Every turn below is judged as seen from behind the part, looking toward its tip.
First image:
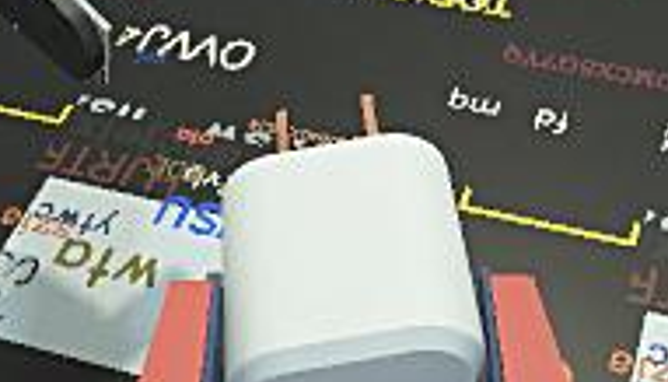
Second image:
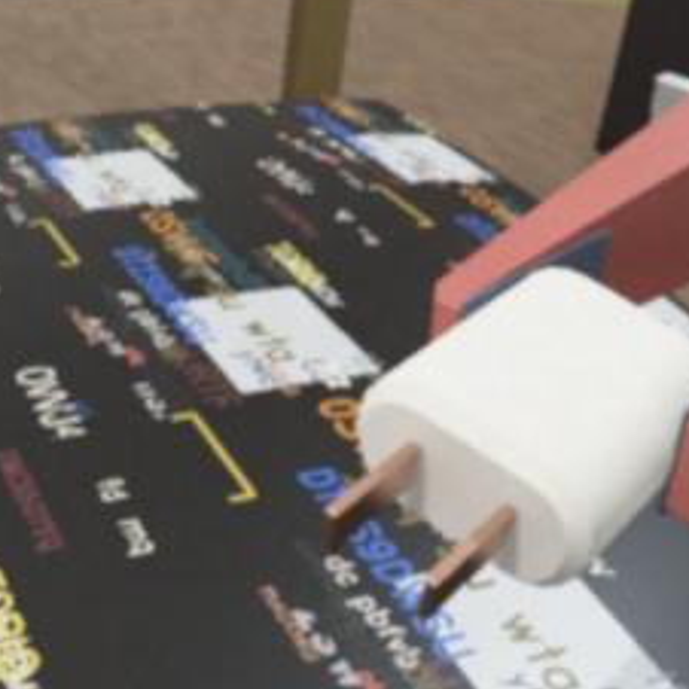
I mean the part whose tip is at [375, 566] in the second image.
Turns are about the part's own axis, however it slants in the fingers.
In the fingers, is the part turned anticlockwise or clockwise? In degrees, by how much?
anticlockwise, 9°
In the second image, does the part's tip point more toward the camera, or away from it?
toward
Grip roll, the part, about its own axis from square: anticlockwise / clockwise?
anticlockwise
